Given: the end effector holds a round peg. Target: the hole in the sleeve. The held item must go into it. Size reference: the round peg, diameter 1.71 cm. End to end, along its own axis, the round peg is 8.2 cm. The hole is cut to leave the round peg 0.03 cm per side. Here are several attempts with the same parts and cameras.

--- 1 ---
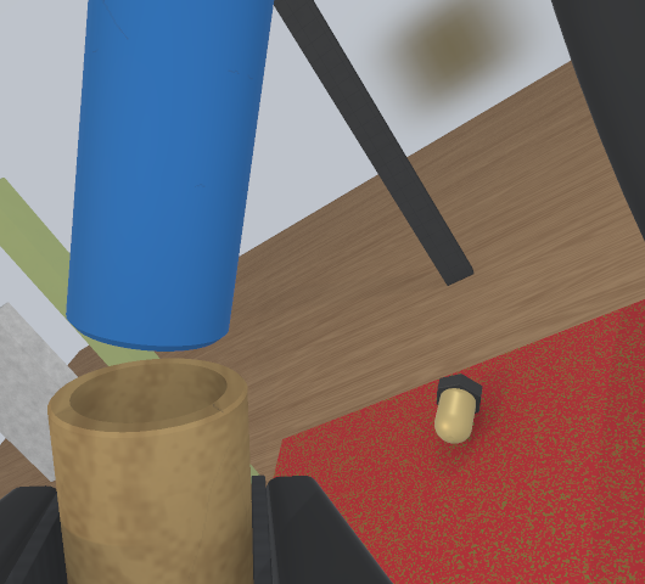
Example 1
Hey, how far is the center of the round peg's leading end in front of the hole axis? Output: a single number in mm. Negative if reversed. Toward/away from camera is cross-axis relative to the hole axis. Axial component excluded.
2
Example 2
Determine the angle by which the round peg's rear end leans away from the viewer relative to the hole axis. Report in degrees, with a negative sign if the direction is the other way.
-2
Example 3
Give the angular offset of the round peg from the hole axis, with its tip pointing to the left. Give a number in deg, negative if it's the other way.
10
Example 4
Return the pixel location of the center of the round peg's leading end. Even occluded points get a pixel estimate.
[149, 326]

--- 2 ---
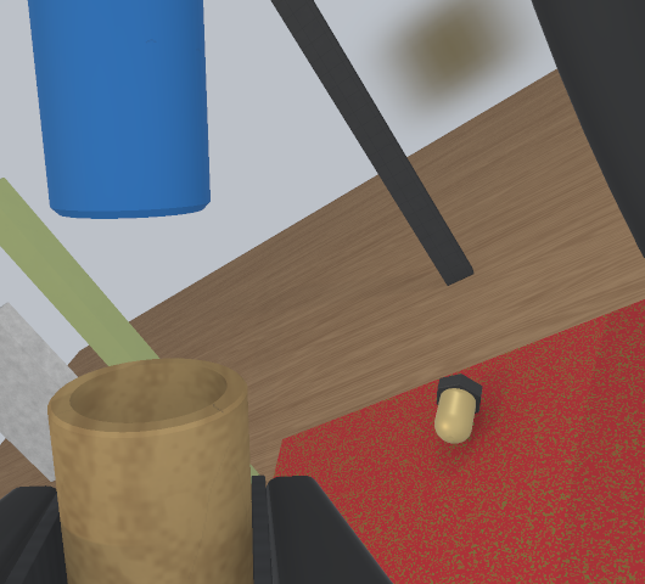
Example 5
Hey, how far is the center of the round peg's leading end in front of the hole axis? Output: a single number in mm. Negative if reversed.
-2
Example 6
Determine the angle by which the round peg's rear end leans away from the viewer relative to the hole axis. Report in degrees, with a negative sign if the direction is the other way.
-2
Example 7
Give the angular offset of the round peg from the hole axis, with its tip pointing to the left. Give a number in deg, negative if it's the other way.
0
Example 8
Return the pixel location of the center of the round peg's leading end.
[133, 210]

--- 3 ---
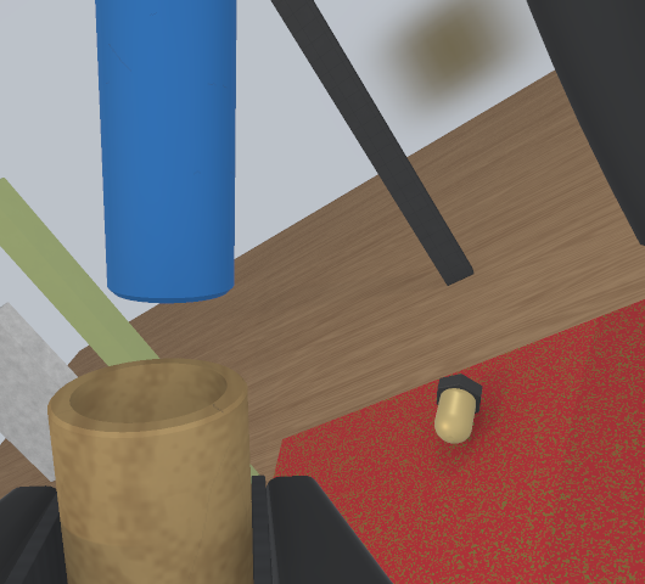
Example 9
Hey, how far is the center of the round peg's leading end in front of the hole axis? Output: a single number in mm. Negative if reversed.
-14
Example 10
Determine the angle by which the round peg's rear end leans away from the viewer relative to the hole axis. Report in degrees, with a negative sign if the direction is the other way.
-1
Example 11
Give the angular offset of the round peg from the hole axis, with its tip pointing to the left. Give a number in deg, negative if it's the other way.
3
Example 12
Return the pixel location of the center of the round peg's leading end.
[171, 290]

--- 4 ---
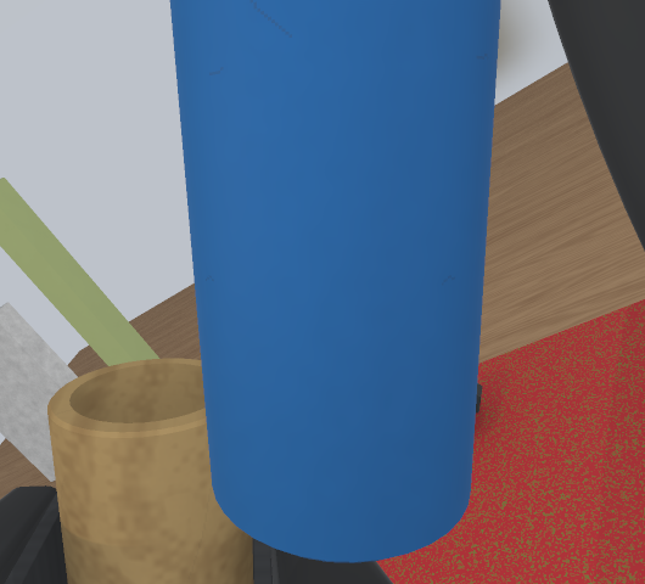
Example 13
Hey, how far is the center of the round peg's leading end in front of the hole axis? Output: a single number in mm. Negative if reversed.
27
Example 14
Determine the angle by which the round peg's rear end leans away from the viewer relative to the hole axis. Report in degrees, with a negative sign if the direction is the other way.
-4
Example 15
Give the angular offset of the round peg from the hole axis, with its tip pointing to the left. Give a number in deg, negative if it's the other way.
-2
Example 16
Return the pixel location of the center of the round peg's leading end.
[336, 479]

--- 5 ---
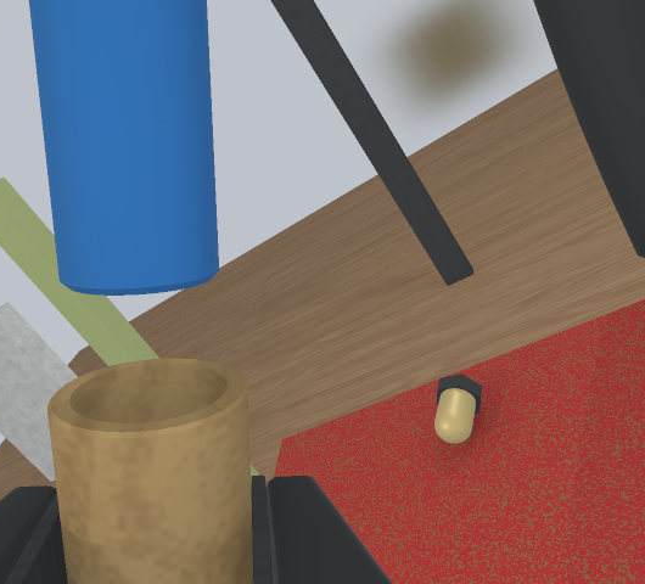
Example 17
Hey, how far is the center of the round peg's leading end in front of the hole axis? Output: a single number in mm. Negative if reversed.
0
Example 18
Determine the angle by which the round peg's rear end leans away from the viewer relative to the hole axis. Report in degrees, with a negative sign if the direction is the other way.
0
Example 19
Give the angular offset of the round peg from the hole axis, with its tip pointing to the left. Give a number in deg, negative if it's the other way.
0
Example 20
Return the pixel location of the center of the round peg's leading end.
[141, 280]

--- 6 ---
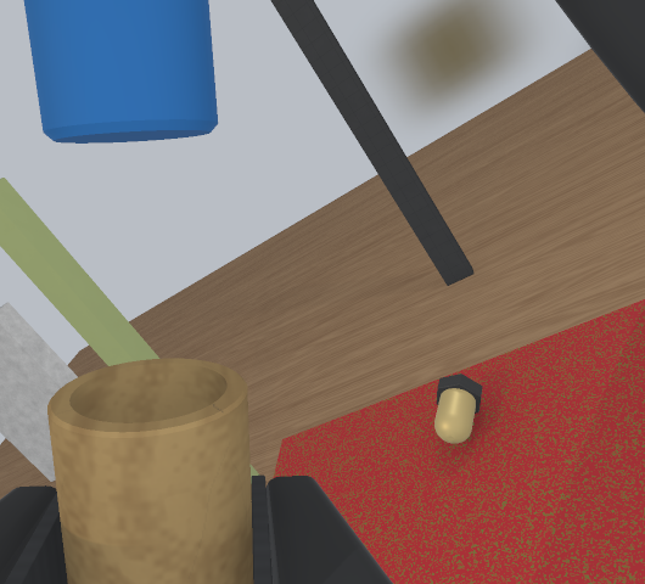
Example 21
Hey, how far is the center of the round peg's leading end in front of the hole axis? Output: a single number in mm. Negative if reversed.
2
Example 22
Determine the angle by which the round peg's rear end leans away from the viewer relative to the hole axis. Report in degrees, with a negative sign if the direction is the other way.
0
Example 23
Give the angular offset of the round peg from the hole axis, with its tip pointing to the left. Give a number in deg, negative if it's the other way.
-2
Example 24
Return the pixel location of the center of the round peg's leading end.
[134, 137]
